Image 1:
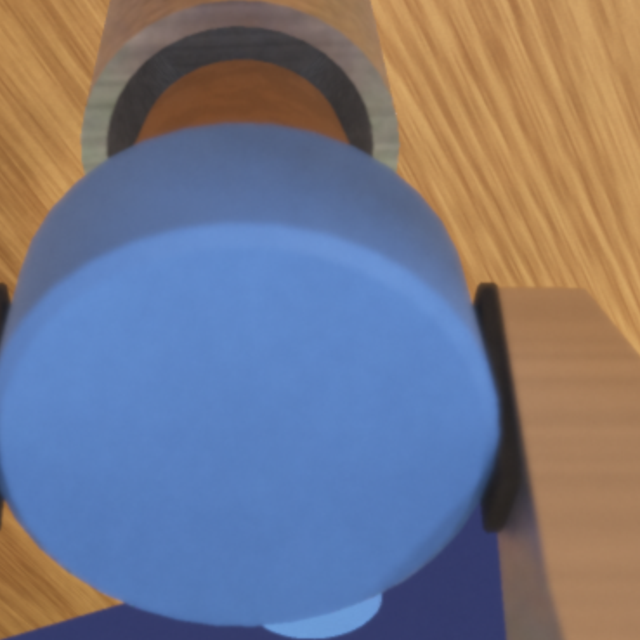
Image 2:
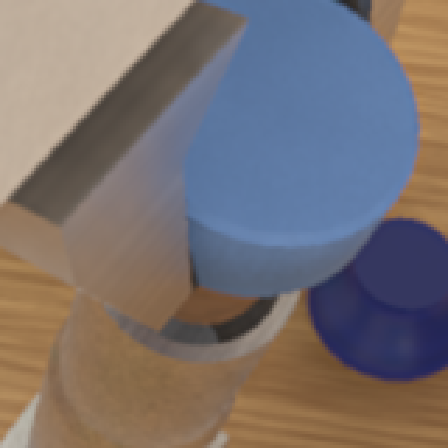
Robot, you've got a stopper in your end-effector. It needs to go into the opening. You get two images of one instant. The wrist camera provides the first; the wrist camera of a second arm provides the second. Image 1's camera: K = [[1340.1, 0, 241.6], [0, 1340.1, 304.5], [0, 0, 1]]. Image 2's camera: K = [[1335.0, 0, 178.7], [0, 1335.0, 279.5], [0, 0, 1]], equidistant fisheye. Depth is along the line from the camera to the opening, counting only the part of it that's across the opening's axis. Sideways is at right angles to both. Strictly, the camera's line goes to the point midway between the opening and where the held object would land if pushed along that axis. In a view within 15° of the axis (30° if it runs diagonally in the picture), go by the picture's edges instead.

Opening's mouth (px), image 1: (240, 152)
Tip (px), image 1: (242, 155)
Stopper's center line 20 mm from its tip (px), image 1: (242, 270)
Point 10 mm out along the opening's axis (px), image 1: (239, 205)
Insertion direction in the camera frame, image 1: [0.00, -0.55, 0.84]
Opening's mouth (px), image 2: (196, 260)
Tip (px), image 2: (199, 259)
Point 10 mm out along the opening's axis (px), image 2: (211, 229)
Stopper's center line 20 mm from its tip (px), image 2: (229, 193)
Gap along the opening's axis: 1.1 mm
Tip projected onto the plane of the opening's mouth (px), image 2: (197, 262)
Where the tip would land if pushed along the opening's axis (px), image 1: (242, 150)

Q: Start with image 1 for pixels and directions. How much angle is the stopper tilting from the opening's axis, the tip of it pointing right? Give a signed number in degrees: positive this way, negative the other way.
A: 0

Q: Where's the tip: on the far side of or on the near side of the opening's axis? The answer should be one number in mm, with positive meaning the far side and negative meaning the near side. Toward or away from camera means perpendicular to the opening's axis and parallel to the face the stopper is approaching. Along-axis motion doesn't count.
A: -0.3

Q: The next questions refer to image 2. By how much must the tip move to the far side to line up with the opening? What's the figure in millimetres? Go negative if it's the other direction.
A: 0.2
